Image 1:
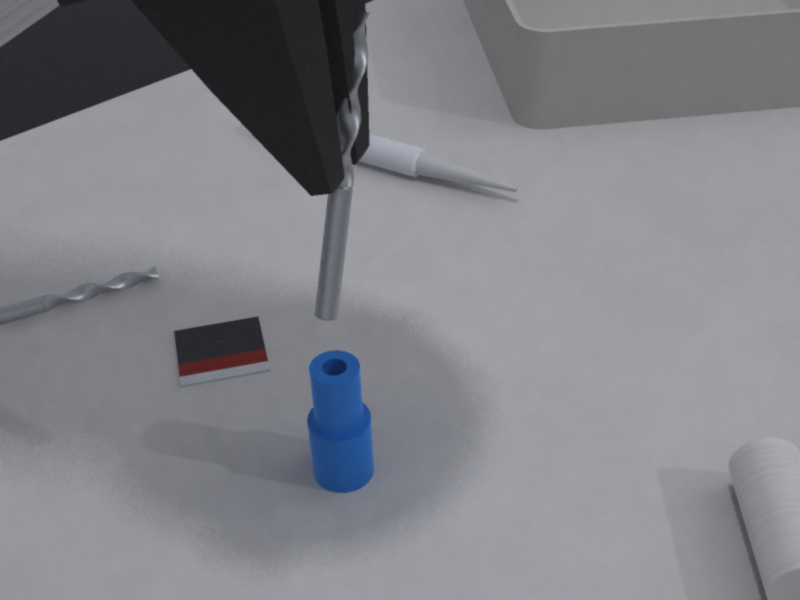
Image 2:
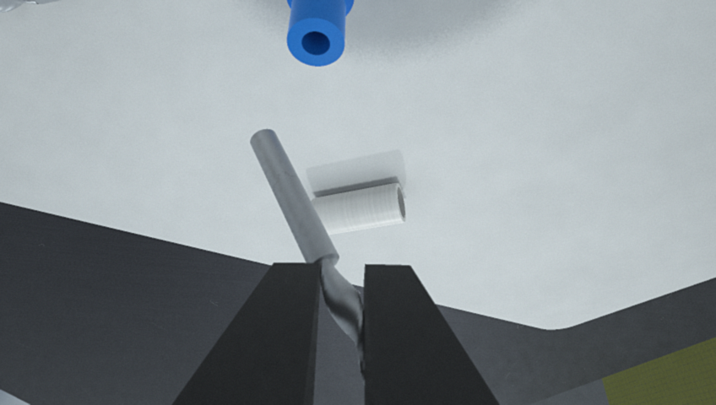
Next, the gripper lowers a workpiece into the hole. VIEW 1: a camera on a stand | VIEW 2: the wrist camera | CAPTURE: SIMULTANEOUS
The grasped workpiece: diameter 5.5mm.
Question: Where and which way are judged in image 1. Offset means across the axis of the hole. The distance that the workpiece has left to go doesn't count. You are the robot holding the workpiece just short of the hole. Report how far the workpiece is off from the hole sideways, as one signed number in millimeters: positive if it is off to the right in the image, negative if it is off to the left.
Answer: -1.0 mm

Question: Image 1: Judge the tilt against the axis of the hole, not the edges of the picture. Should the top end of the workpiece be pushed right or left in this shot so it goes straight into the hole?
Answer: Left.

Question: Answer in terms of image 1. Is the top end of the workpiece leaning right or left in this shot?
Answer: Right.

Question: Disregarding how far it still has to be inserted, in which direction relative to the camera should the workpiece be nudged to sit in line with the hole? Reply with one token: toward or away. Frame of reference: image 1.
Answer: away

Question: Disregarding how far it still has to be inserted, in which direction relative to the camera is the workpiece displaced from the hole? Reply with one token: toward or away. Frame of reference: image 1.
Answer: toward

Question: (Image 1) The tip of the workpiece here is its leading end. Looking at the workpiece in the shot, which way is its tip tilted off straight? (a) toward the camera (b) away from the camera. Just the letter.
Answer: a
